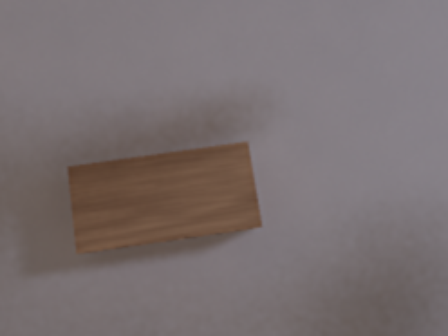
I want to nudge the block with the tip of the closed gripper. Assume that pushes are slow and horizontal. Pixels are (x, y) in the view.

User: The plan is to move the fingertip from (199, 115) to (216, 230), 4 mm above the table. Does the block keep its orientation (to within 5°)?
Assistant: No
